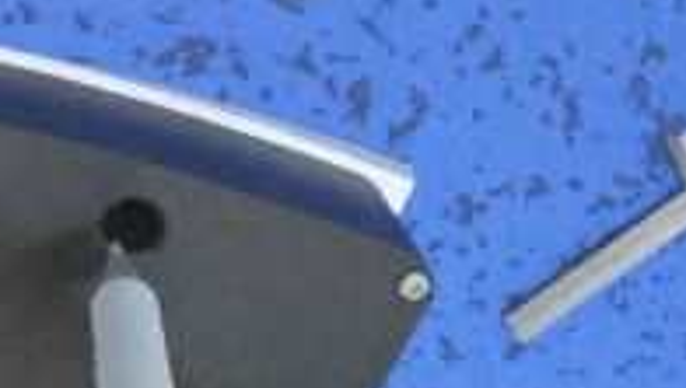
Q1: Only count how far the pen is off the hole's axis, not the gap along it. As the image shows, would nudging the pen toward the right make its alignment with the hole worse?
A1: No

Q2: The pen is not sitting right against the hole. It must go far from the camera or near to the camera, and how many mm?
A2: Near to the camera, by 2 mm.

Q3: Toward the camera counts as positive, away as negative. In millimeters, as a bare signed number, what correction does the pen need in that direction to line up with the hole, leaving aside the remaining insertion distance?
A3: 2
